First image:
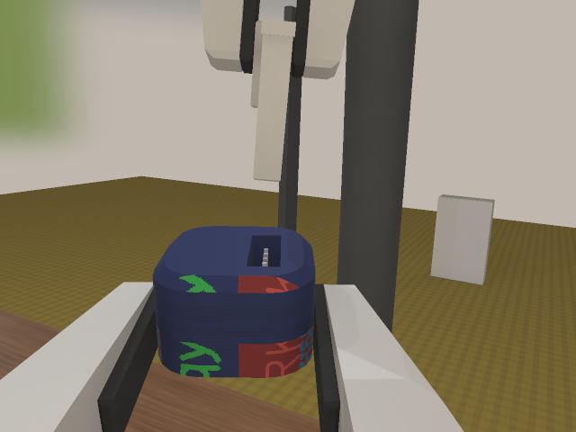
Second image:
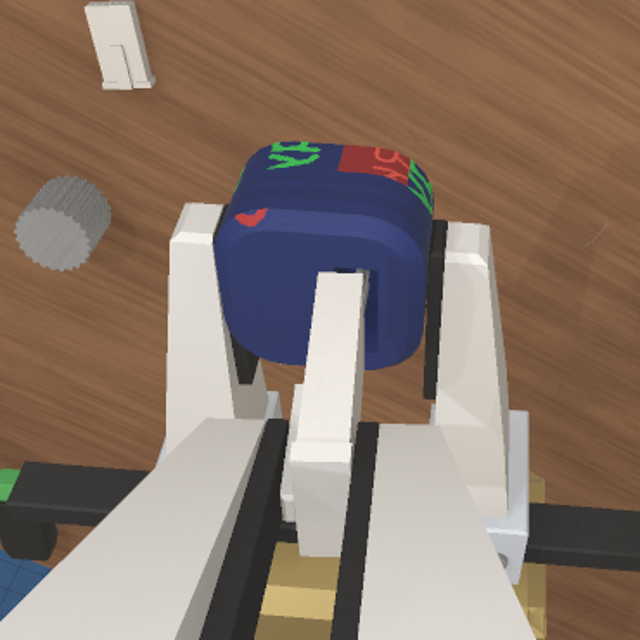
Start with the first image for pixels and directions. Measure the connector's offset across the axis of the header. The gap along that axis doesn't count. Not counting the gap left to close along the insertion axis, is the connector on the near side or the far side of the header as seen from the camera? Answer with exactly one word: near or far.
far
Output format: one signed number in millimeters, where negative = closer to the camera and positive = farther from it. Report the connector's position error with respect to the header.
9
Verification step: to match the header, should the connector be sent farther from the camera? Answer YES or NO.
NO
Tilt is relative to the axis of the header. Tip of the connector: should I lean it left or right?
Right.
